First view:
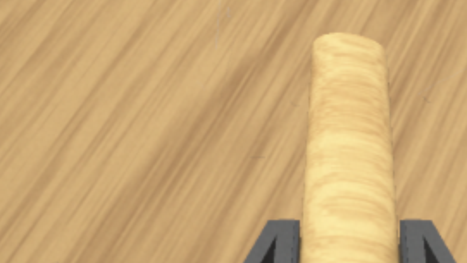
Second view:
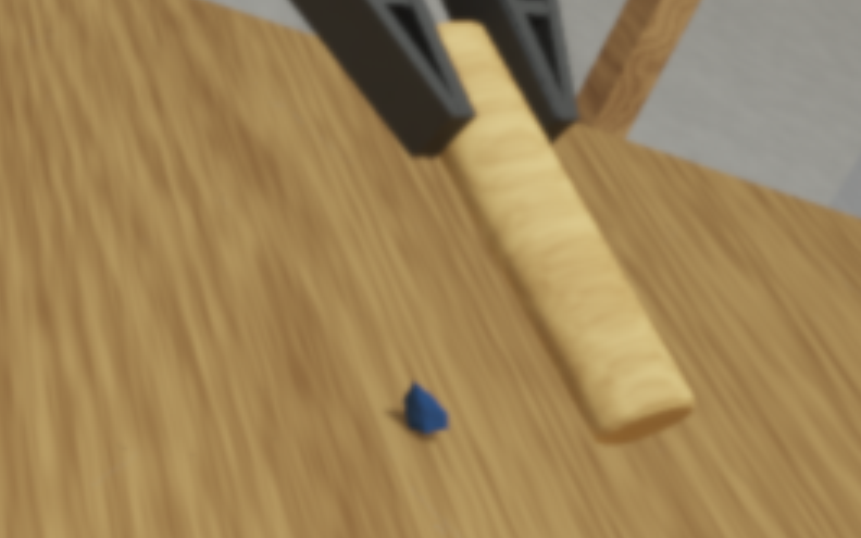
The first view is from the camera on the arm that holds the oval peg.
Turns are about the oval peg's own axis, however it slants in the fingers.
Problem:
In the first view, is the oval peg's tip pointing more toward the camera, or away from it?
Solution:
away

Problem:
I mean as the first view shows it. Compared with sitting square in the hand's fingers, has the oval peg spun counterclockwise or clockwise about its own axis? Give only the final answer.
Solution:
clockwise

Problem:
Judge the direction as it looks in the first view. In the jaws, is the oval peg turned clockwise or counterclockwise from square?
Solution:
clockwise

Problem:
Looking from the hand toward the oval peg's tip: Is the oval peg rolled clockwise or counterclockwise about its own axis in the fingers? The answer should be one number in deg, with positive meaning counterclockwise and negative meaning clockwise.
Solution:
-15
